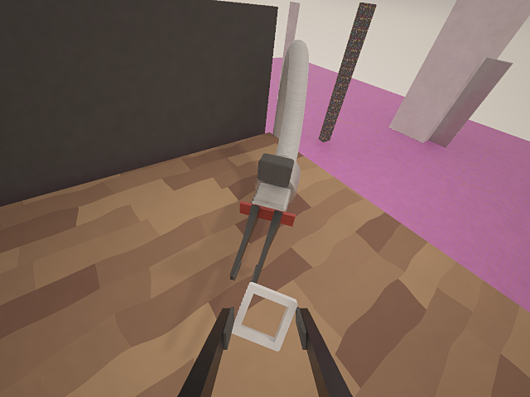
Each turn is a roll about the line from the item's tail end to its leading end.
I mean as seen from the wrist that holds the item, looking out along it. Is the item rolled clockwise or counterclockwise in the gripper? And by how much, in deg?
22 degrees clockwise

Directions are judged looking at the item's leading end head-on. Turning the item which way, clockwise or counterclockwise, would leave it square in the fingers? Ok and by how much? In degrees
22 degrees clockwise

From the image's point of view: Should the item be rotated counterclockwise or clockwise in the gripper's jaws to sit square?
counterclockwise

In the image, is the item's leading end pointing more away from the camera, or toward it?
away
